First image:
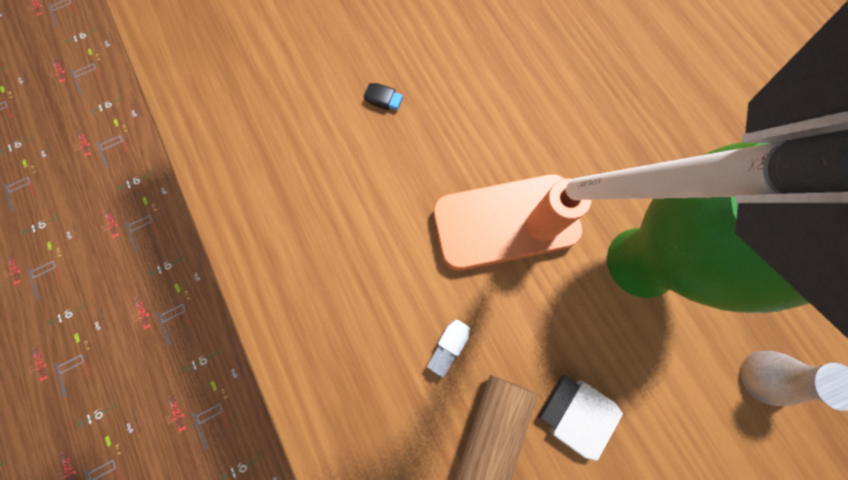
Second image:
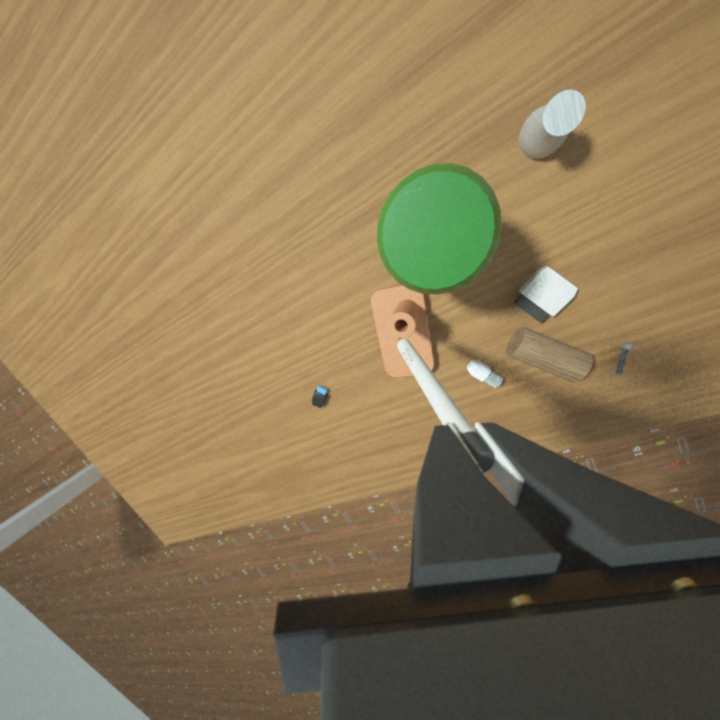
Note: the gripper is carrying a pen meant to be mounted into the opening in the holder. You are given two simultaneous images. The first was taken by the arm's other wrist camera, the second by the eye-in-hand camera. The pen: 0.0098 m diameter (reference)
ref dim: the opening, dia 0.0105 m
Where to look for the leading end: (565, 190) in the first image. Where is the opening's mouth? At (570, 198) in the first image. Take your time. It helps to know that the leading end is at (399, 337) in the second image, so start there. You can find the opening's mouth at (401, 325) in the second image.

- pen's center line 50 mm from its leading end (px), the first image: (609, 185)
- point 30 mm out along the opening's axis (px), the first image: (593, 175)
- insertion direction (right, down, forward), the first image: [0.02, 0.23, 0.97]
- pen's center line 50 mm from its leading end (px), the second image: (416, 364)
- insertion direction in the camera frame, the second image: [0.23, -0.38, 0.90]
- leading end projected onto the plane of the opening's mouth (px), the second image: (400, 333)
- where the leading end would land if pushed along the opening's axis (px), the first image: (558, 197)
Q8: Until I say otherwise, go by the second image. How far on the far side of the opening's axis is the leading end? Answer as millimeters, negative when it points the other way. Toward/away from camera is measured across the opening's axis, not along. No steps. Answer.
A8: +6.0
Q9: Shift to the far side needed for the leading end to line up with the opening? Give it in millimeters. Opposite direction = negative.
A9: -6.0
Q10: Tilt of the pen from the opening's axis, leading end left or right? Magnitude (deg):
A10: left, 18.1°
